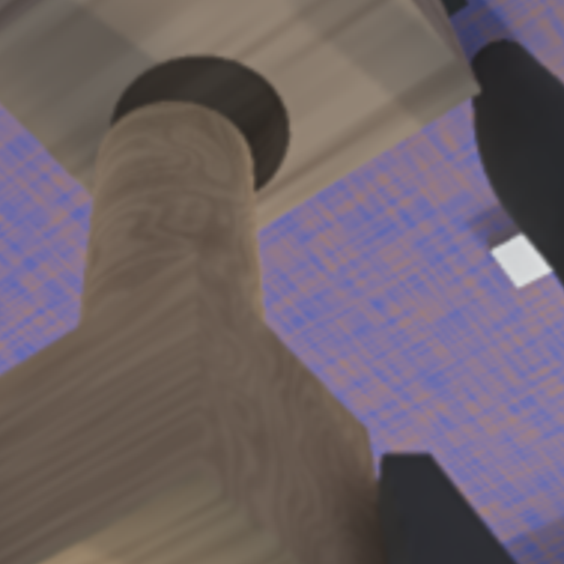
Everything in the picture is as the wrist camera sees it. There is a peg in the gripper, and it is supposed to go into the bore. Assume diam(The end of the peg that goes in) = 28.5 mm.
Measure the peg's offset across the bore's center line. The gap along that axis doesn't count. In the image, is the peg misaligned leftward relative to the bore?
Yes
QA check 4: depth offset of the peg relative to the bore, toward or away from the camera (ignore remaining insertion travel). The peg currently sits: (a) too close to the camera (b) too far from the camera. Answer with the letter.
b
